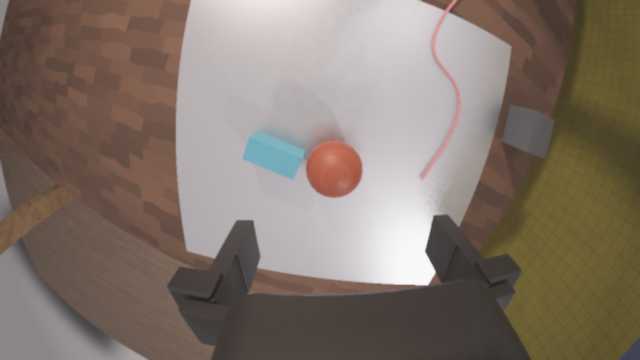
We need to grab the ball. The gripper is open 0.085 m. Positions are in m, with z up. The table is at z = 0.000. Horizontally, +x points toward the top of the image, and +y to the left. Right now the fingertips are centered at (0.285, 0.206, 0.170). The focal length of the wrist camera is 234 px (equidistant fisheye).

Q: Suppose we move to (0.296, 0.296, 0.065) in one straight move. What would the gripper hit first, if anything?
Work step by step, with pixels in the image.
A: Path of the gripper's tip: (345, 239) to (234, 155)
Height above the table: 0.170 m to 0.065 m
Nothing is in the way.
Answer: Nothing

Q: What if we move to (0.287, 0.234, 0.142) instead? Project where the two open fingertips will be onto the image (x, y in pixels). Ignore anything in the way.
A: (225, 206) and (367, 205)

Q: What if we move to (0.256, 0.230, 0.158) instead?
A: (230, 264) and (371, 265)

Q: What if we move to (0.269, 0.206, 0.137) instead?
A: (272, 229) and (404, 226)

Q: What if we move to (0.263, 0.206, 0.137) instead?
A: (273, 237) and (402, 233)

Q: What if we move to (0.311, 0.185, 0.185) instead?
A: (294, 210) and (493, 202)

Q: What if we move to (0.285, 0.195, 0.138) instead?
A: (288, 208) and (425, 204)

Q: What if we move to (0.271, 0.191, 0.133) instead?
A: (296, 225) and (423, 220)
